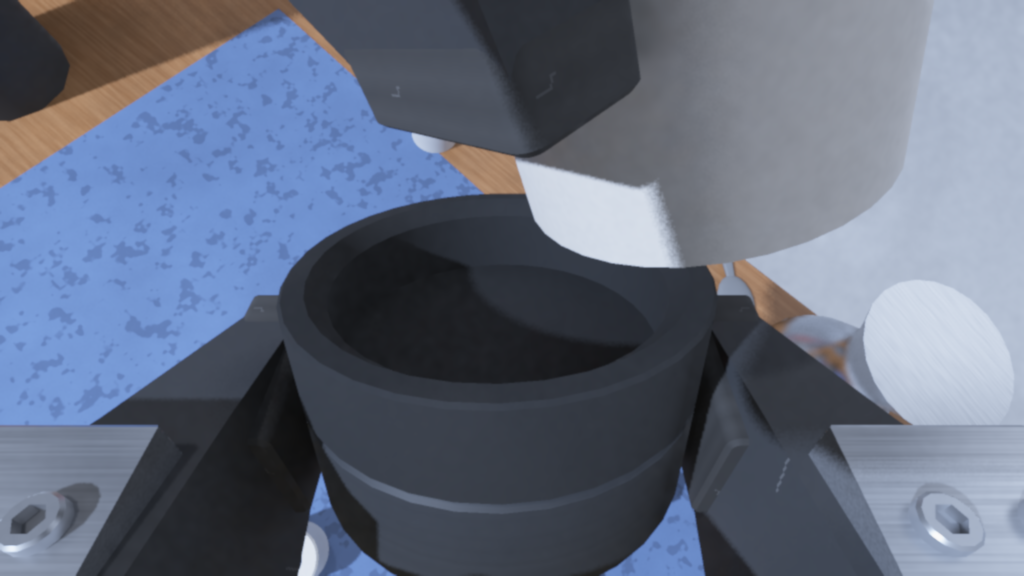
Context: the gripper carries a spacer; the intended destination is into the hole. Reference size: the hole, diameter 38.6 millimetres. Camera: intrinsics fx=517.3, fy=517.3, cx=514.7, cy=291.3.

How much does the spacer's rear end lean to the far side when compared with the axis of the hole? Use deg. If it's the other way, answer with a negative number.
-11

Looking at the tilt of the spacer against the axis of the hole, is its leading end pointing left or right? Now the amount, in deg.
right, 15 degrees
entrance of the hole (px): [498, 262]
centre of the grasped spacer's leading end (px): [694, 158]
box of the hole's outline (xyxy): [325, 203, 670, 367]
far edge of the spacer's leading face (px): [671, 96]
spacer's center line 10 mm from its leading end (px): [685, 58]
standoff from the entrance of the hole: 12.3 mm
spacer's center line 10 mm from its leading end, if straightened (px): [712, 49]
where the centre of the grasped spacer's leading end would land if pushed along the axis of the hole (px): [676, 266]
